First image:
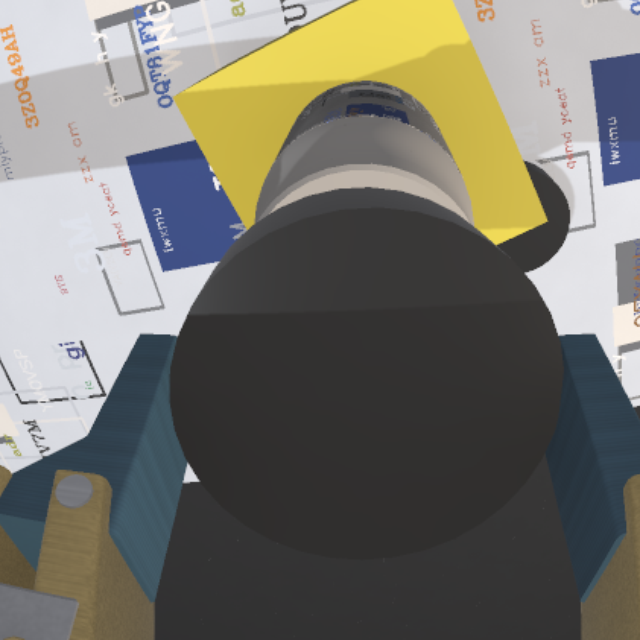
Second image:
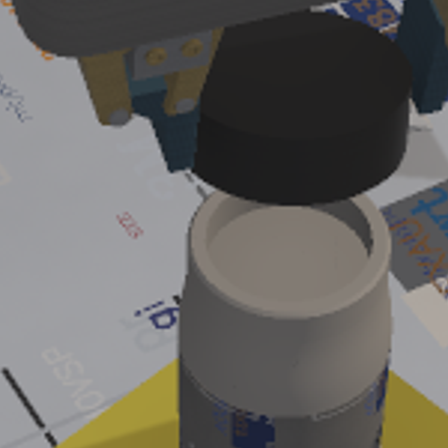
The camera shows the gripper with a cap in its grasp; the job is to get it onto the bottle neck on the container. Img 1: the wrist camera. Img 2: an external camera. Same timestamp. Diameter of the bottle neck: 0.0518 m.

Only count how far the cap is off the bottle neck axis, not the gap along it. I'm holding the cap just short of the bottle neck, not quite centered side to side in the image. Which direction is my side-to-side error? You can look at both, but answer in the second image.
Leftward.

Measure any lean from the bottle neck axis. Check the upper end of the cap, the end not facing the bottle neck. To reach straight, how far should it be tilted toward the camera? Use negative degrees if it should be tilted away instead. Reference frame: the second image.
10°

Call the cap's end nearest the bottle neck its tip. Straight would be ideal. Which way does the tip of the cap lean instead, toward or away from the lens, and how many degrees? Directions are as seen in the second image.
Toward the lens, 10°

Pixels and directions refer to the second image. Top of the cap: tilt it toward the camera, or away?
Toward

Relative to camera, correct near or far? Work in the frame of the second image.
Near

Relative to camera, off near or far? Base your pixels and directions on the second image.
Far

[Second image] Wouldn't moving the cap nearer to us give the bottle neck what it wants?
Yes
